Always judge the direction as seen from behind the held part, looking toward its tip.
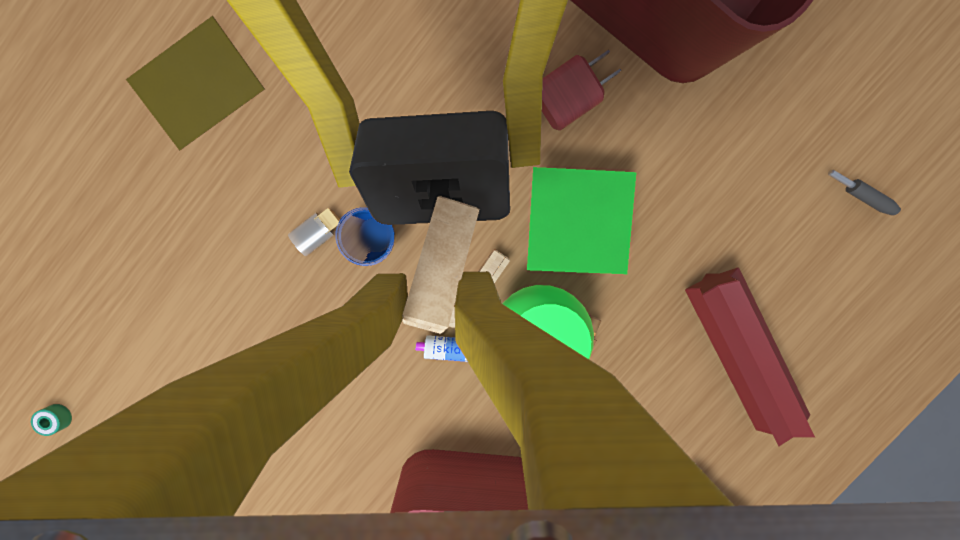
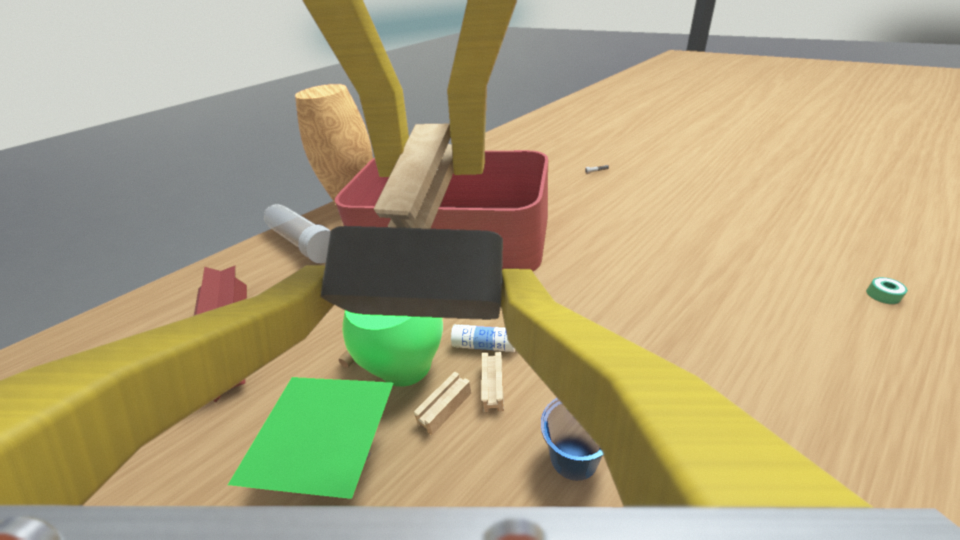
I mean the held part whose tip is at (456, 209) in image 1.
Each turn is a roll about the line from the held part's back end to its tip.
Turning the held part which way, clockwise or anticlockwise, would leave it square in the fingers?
Anticlockwise
